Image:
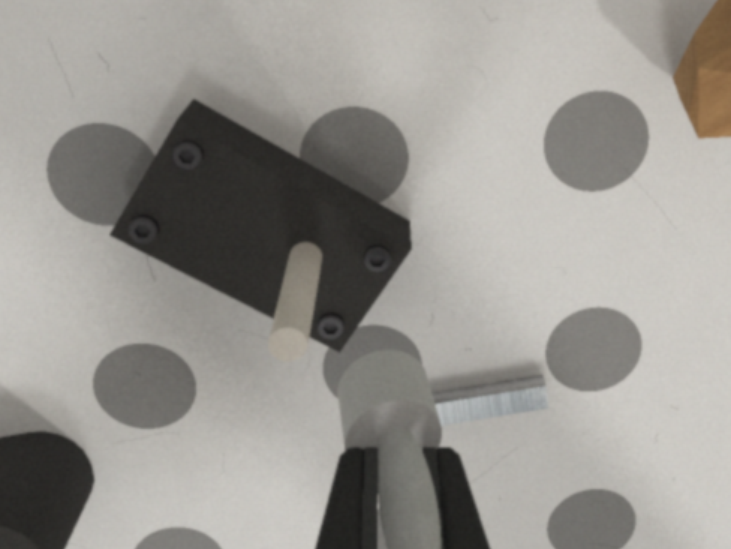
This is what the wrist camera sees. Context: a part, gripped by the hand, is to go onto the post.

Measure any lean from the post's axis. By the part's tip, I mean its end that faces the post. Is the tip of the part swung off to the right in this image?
No.
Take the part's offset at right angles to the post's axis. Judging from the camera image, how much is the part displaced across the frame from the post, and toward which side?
17.5 mm toward the right
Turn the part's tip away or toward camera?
away
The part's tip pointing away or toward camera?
toward
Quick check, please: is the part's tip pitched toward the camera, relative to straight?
Yes
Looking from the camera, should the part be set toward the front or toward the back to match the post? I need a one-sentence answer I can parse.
It should be set toward the front.
